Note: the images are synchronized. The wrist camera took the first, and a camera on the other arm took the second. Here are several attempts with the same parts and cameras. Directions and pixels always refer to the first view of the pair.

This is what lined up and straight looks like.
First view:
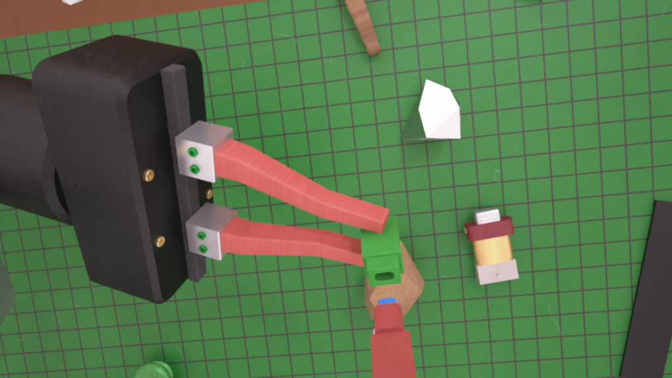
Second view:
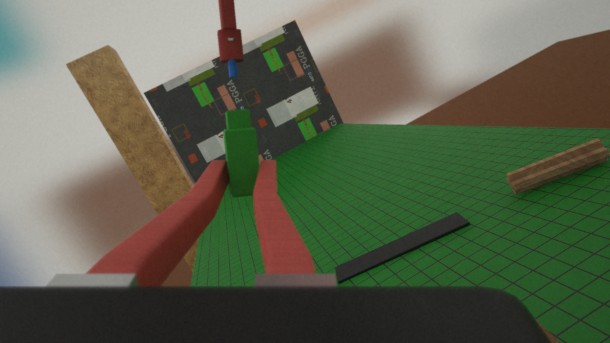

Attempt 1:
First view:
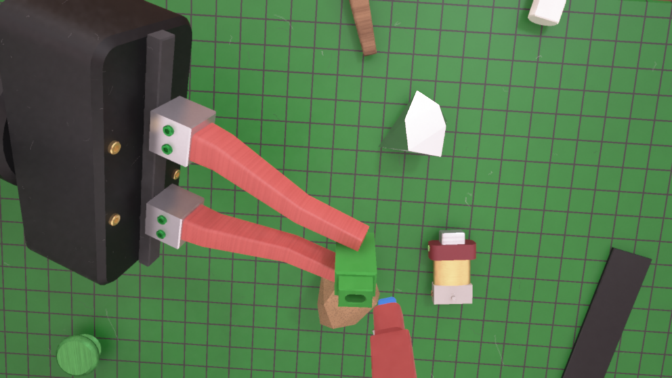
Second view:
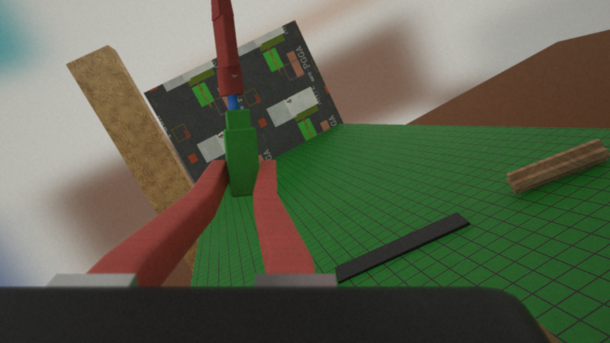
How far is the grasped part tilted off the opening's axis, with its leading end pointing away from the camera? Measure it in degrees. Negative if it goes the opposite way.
+1.1
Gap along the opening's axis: 1 mm

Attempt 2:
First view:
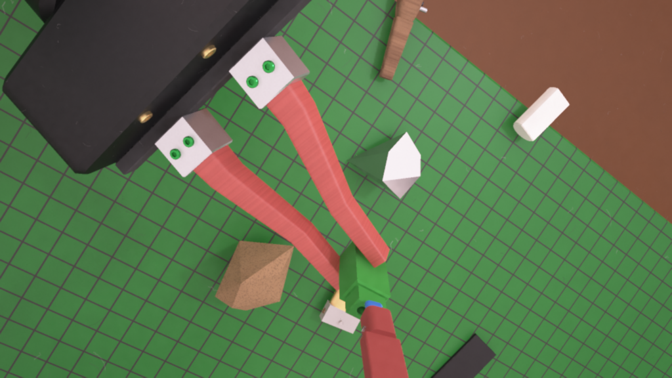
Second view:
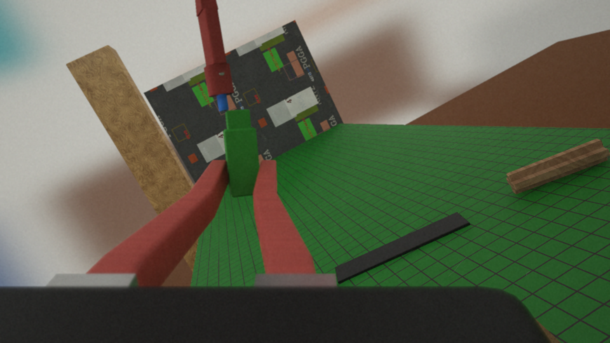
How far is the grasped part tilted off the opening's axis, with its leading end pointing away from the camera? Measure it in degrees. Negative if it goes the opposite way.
+2.1
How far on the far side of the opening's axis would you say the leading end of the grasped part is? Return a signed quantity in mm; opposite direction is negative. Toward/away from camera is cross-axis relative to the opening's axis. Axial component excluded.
-4
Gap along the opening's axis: 0 mm

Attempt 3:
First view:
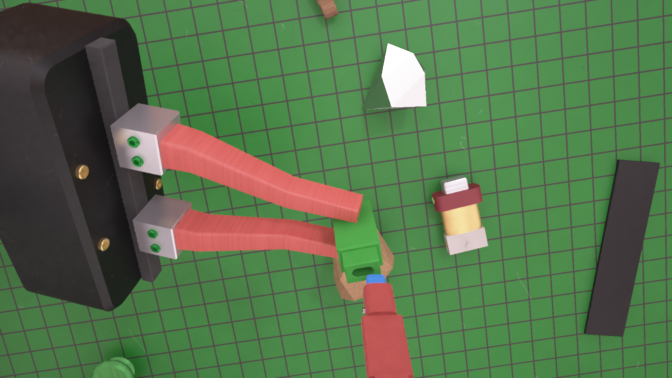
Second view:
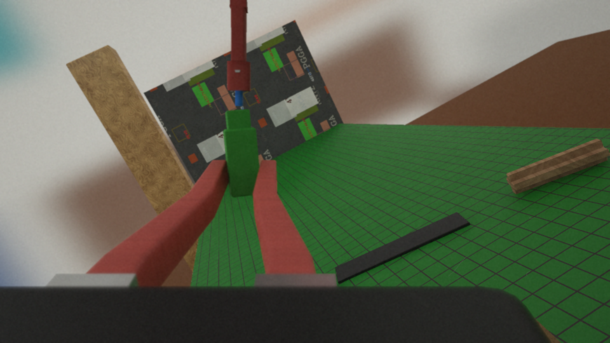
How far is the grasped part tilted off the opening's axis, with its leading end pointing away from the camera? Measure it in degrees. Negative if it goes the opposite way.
-5.3
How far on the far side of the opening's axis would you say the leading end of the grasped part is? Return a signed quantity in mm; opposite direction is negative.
+1
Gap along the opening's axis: 2 mm
